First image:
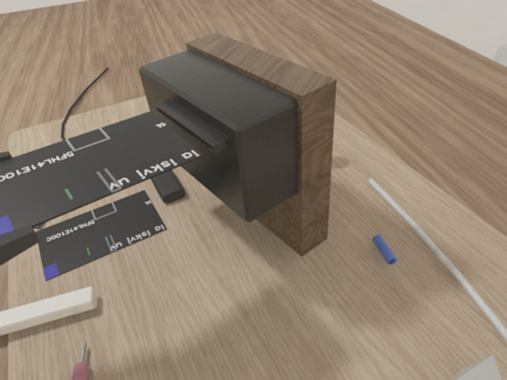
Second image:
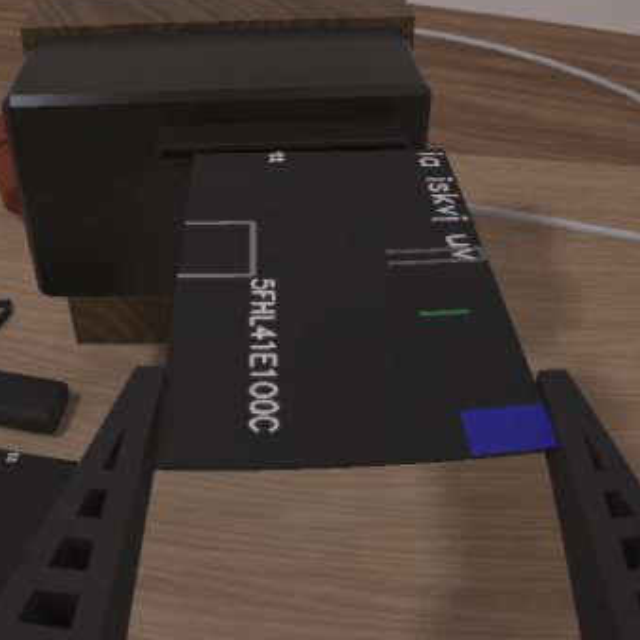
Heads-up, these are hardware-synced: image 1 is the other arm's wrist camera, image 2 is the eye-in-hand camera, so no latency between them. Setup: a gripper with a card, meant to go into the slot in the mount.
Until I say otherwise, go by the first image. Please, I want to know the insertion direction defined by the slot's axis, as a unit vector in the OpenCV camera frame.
[0.78, -0.45, 0.44]
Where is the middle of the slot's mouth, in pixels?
[182, 127]
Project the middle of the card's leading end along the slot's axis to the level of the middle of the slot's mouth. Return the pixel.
[188, 125]
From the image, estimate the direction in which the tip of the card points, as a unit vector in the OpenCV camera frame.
[0.80, -0.40, 0.44]
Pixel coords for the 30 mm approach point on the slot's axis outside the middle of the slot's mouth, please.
[128, 150]
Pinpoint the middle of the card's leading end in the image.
[174, 131]
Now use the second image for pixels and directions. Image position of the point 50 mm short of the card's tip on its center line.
[339, 298]
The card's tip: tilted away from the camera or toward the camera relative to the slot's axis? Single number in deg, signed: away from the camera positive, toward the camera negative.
2.8
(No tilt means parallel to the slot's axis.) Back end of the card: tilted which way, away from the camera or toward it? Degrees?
Toward the camera, 2.8°
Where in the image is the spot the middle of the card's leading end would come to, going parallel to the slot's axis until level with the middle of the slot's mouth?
[317, 134]
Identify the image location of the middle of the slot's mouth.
[283, 151]
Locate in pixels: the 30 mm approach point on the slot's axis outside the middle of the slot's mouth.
[291, 231]
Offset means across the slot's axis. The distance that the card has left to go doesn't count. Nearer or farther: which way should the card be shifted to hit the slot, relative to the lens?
Farther
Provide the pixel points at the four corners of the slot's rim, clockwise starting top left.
[162, 151], [401, 144], [401, 151], [163, 159]
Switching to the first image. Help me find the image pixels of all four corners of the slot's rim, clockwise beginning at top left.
[156, 107], [211, 146], [212, 150], [157, 110]
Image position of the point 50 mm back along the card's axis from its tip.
[70, 170]
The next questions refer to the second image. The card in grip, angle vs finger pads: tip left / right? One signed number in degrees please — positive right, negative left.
-3.8
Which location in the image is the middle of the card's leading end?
[320, 153]
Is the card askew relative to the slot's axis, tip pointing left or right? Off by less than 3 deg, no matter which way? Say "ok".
ok
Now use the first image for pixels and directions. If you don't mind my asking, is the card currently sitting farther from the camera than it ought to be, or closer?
closer
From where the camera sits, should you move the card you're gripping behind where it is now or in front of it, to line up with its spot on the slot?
Behind
